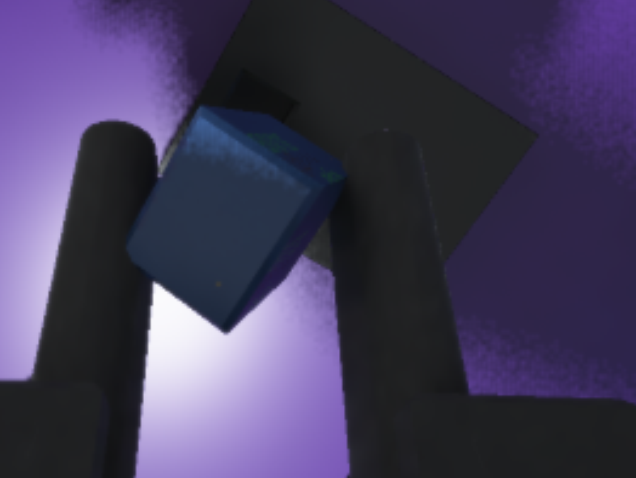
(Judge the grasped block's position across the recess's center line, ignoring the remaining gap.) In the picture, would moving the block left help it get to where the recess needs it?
Yes
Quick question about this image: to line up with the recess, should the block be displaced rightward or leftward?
It should be displaced leftward.
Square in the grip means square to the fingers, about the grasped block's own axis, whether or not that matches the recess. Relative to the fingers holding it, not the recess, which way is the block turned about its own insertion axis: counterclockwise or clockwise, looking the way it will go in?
Clockwise
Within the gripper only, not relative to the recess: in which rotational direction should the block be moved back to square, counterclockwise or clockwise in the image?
Counterclockwise
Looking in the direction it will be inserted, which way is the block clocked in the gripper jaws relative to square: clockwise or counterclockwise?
Clockwise
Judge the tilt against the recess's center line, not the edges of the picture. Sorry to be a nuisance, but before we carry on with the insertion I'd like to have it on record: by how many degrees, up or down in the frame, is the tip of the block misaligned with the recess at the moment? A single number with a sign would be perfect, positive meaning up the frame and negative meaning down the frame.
-8.3°
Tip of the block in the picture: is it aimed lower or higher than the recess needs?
lower
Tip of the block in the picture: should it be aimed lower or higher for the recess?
higher
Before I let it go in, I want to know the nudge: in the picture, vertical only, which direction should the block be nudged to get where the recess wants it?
Up
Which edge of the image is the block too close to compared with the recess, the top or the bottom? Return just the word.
bottom
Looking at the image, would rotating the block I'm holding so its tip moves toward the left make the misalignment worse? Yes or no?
No
